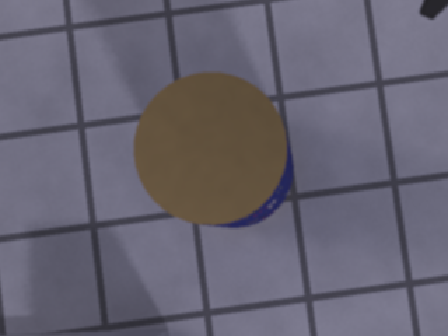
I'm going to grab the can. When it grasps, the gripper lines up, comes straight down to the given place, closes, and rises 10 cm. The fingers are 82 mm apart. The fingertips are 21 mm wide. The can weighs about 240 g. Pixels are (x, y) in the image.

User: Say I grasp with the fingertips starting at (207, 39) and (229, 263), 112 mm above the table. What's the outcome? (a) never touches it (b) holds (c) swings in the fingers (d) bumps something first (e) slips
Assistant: b
